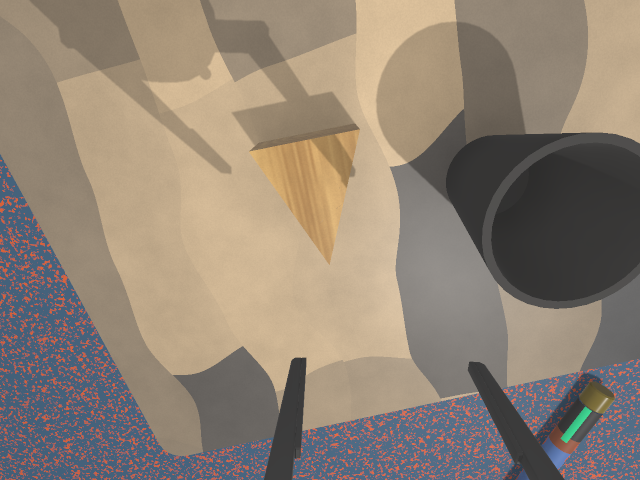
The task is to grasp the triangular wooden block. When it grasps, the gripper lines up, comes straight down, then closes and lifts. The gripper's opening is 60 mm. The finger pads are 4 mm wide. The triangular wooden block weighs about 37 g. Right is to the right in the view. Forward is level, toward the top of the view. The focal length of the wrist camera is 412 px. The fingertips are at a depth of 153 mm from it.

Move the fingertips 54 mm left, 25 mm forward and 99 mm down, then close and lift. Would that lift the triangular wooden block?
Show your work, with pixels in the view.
Open fingertips: (218, 216) and (322, 219)
Their height above the table: 10 mm
Way in: a finger hits the triangular wooden block at (324, 230).
Answer: No.

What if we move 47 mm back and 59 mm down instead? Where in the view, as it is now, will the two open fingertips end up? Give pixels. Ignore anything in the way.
(311, 366) and (421, 369)

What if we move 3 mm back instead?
(305, 367) and (465, 371)
